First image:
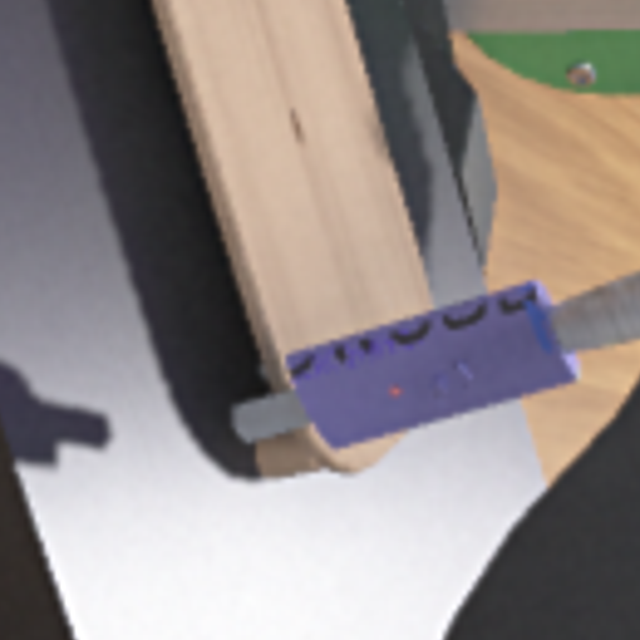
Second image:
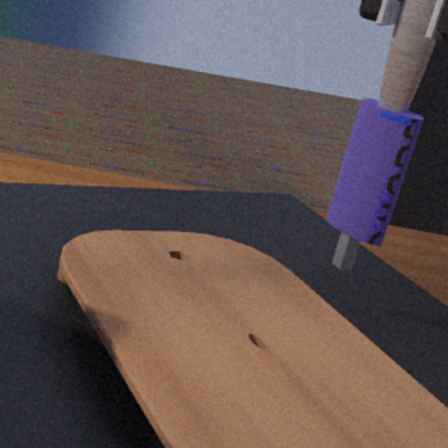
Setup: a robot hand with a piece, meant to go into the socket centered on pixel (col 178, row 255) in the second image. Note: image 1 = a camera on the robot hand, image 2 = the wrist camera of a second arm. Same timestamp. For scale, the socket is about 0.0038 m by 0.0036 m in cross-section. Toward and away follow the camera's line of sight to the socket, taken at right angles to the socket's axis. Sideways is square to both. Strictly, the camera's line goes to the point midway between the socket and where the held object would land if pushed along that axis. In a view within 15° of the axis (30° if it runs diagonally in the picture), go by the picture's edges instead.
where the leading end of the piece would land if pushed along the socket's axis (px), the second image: [342, 267]
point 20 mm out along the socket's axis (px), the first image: [542, 323]
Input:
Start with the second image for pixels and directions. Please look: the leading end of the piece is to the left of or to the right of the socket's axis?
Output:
right
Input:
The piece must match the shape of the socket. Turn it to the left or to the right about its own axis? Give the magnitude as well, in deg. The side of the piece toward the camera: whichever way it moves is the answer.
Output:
Can't tell exactly from this view: probably between 36° left and 6° left. A closer look or another angle would help.
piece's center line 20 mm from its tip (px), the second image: [372, 169]
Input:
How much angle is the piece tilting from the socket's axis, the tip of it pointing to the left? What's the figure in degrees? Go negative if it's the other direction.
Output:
-1
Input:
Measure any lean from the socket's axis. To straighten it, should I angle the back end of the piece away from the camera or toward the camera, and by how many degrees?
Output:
Away from the camera, 5 degrees
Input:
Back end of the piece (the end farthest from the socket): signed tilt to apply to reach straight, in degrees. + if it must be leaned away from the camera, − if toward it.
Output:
5°
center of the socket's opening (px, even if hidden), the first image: [368, 361]
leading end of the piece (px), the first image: [241, 423]
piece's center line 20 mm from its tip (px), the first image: [438, 365]
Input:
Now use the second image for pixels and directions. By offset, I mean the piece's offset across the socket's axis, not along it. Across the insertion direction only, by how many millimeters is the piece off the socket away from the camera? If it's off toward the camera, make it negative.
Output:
+17.2 mm
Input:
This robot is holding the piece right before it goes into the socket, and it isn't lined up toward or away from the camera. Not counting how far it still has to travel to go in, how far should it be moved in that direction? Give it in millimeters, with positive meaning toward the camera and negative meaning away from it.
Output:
+17.2 mm
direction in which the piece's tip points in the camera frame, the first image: [-0.93, 0.30, 0.22]
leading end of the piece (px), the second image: [342, 265]
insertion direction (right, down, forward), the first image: [-0.93, 0.23, 0.28]
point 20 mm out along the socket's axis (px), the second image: [204, 151]
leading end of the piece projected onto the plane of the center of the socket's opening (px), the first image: [238, 423]
